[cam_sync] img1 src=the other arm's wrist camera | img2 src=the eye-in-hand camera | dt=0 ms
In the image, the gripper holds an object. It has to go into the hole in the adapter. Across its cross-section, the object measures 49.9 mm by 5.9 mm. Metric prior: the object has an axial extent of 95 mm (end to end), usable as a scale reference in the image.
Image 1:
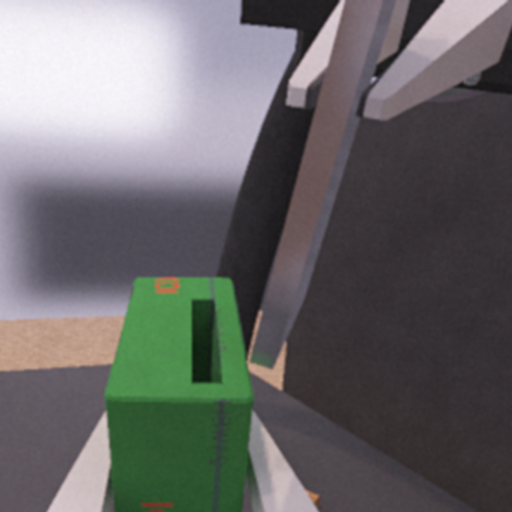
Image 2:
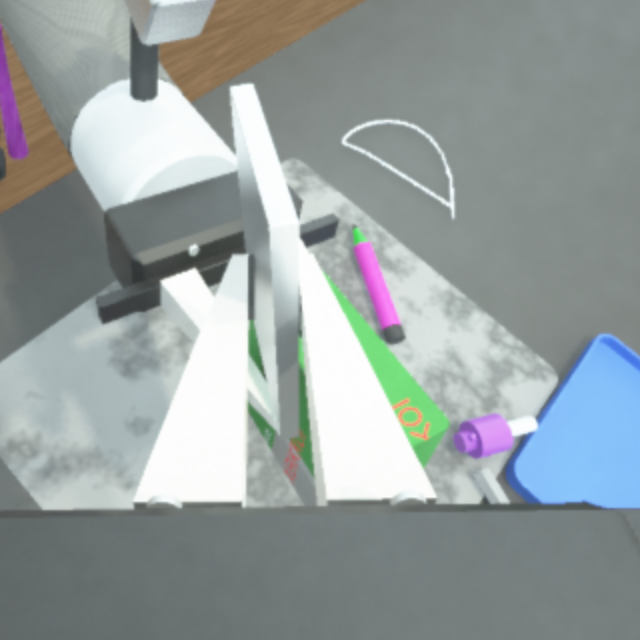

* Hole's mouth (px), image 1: (204, 334)
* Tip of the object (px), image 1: (279, 327)
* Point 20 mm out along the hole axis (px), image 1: (207, 261)
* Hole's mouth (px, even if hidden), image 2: (318, 346)
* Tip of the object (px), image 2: (273, 369)
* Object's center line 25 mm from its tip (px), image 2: (270, 327)
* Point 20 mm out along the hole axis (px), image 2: (328, 310)
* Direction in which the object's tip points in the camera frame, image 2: [0.05, 0.67, 0.74]
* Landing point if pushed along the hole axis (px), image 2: (273, 372)
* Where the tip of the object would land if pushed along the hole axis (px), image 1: (279, 332)

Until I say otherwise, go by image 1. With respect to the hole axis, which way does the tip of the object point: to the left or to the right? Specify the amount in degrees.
Left, 8.5°

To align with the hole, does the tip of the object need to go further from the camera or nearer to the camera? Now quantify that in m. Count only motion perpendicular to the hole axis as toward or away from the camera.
Nearer, 0.0044 m

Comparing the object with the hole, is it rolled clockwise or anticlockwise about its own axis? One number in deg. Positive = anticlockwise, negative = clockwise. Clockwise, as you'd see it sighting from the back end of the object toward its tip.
-18.6

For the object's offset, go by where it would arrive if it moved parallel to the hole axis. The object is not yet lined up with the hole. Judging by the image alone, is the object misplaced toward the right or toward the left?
Toward the right

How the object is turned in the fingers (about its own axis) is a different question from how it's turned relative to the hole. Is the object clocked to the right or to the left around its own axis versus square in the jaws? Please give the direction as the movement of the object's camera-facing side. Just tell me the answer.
Right

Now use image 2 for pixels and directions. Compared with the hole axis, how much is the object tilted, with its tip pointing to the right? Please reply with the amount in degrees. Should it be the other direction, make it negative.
6.6

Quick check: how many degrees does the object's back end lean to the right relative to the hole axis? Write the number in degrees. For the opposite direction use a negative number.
-6.6

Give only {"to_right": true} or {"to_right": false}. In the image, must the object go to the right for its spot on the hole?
{"to_right": true}

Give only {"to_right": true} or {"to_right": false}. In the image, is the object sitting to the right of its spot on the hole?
{"to_right": false}

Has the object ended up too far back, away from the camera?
No

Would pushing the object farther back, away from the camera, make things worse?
No
